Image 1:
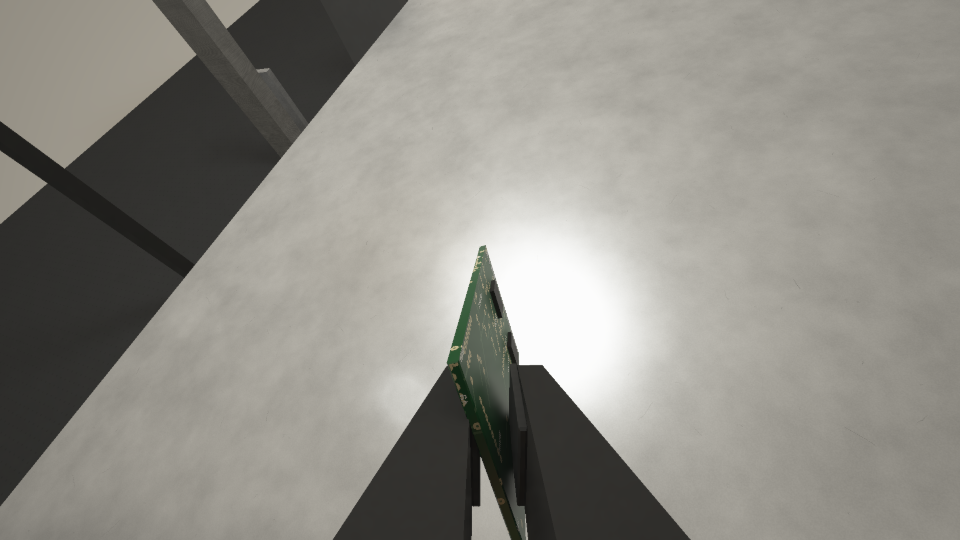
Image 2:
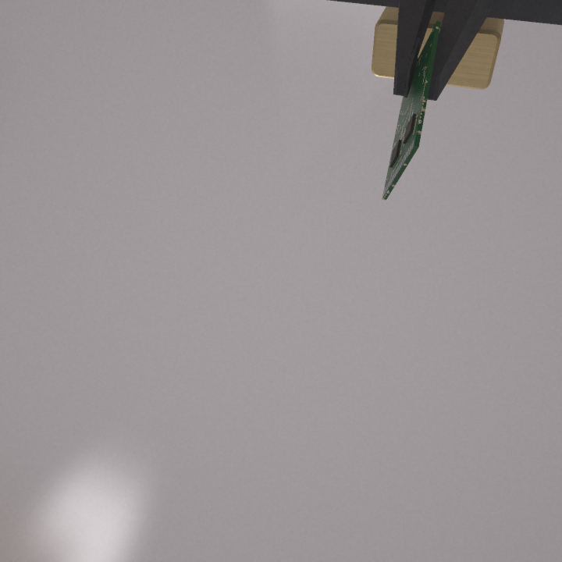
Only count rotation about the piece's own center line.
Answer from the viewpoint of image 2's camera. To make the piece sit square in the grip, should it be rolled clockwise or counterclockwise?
counterclockwise

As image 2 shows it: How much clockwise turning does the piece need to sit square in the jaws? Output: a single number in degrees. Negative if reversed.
-16
